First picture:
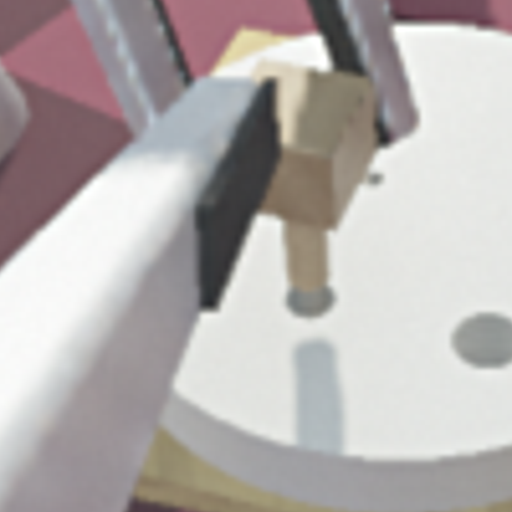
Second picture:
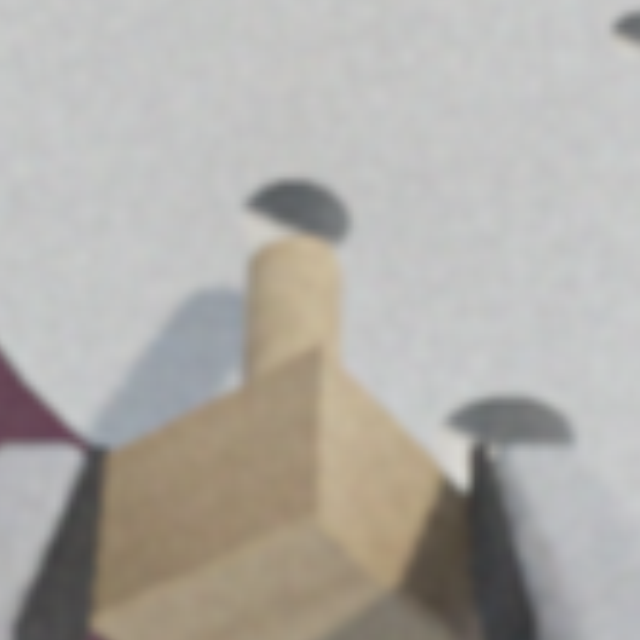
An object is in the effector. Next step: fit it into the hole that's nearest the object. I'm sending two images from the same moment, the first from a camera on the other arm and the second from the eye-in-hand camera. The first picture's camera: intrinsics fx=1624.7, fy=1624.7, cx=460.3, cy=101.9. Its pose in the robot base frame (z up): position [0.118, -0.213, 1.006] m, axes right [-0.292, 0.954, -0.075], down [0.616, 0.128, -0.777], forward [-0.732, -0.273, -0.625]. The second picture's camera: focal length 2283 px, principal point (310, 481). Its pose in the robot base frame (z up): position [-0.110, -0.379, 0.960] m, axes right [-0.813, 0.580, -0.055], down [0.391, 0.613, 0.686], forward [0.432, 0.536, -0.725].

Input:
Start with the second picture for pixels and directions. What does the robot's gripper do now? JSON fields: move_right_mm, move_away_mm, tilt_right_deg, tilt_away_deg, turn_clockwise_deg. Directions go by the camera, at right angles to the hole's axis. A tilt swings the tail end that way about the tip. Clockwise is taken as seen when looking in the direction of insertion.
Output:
{"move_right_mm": 0.0, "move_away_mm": 0.0, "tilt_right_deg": 0, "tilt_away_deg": 0, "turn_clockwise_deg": 0}

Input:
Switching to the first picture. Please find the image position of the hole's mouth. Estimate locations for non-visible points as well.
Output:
(310, 299)

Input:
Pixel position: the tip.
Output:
(308, 274)

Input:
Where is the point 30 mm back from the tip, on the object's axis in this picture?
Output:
(296, 128)

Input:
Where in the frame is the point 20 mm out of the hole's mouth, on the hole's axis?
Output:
(303, 207)

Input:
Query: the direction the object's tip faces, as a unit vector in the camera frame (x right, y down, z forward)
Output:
[0.00, 0.76, 0.64]

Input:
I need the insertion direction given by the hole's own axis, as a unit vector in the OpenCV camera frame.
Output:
[0.00, 0.76, 0.64]

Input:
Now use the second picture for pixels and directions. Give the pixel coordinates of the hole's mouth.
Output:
(294, 222)

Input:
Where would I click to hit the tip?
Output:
(293, 273)

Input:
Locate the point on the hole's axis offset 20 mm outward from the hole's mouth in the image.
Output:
(291, 414)

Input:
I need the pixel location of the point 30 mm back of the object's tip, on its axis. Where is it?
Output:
(288, 591)

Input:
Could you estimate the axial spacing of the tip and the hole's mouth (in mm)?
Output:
5.7 mm

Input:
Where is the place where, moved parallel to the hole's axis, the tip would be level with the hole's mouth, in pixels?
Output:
(294, 222)

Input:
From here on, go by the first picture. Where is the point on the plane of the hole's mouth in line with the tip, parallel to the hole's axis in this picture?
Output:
(310, 299)
